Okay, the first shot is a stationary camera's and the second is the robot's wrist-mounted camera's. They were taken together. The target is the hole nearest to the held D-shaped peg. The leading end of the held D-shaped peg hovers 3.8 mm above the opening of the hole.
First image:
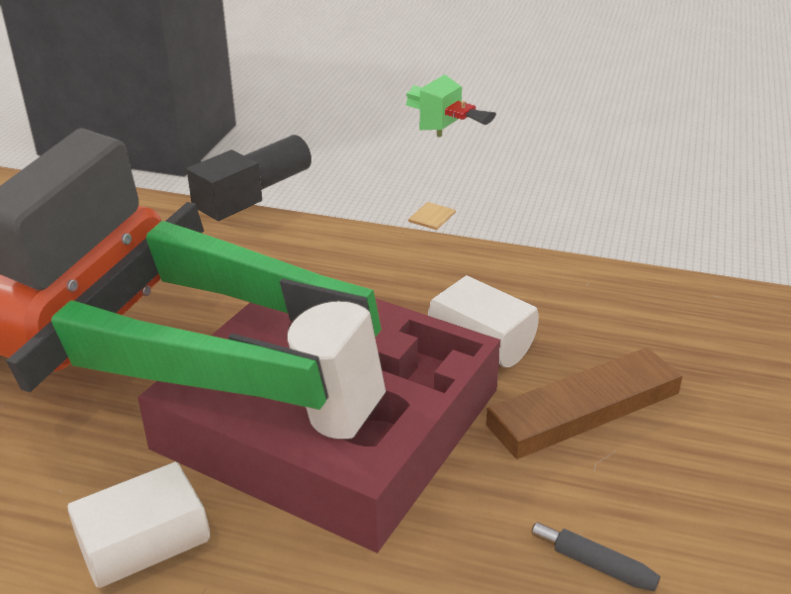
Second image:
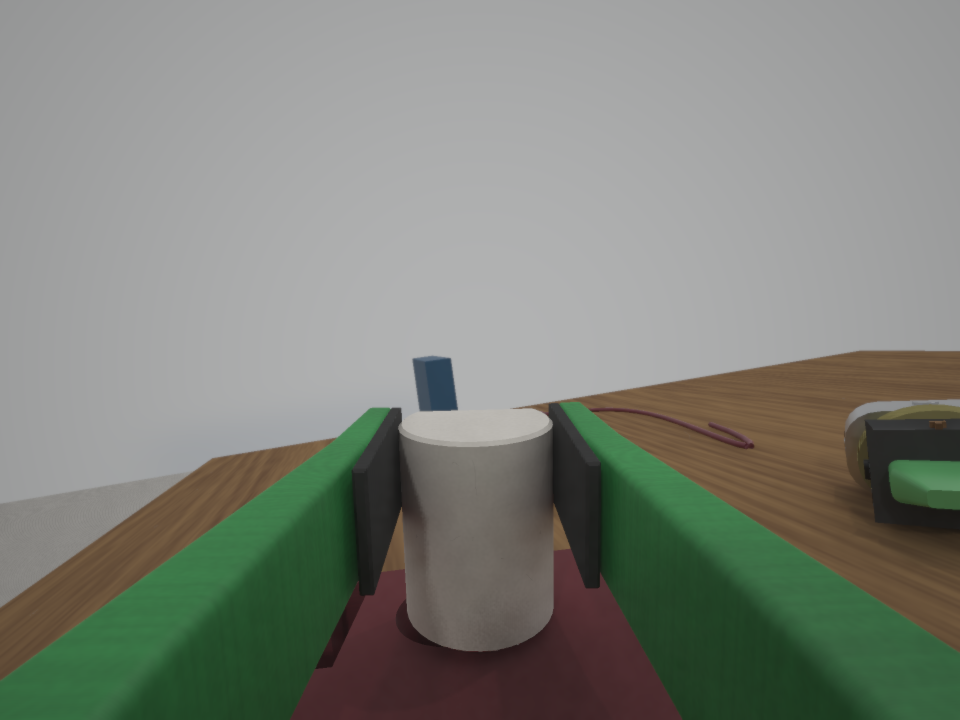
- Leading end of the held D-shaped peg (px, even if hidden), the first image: [349, 409]
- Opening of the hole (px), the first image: [372, 416]
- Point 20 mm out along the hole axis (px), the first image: [371, 378]
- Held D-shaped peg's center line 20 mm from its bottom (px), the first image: [341, 372]
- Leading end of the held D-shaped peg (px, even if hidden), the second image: [480, 603]
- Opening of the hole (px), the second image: [465, 604]
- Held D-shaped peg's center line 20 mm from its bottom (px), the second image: [478, 519]
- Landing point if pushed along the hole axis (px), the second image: [482, 620]
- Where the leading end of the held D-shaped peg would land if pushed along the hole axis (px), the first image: [350, 416]
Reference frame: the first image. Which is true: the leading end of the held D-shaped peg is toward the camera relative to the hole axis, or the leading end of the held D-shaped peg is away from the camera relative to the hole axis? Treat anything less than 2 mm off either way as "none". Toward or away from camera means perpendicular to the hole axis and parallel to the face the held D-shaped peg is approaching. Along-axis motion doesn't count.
none
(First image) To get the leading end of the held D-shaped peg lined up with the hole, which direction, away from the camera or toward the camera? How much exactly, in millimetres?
1 mm toward
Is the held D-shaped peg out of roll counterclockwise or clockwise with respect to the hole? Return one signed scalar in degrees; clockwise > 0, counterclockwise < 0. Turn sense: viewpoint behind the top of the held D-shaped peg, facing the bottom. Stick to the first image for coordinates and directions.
-1.5
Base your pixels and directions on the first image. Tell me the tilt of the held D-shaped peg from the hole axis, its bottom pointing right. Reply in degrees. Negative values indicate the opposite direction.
7.9
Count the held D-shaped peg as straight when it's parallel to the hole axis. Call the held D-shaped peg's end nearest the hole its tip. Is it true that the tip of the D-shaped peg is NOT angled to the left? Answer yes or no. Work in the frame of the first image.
yes
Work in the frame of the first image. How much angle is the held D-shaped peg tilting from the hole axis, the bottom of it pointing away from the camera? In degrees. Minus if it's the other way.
2.4
